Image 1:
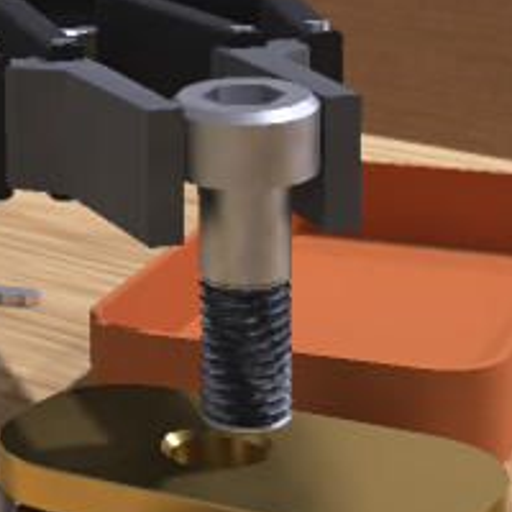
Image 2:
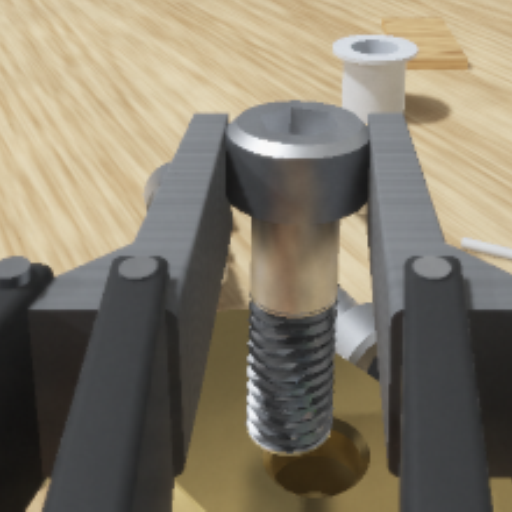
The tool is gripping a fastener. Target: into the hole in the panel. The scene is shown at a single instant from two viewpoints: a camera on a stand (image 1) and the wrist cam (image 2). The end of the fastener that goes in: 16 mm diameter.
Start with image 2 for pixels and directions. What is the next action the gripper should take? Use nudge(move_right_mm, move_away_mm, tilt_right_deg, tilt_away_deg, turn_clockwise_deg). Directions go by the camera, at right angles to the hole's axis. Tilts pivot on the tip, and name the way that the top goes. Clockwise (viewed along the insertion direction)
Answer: nudge(5.0, -0.7, -1, -2, 0)
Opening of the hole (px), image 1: (217, 446)
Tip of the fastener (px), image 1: (246, 417)
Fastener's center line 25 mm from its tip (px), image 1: (245, 282)
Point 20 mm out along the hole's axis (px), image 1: (217, 338)
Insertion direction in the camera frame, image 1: [0.05, 0.97, 0.25]
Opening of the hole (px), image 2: (316, 454)
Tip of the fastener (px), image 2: (289, 426)
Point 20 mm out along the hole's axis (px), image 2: (317, 357)
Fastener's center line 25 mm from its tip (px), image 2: (293, 300)
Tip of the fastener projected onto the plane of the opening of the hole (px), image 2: (289, 451)
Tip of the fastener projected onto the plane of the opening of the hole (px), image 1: (246, 444)
